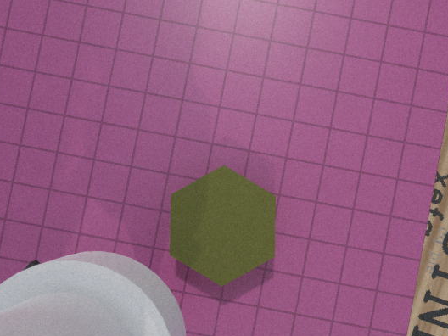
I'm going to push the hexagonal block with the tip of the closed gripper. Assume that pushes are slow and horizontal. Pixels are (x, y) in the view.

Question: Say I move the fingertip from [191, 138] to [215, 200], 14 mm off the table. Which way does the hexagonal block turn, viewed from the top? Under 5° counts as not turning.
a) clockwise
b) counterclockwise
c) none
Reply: c
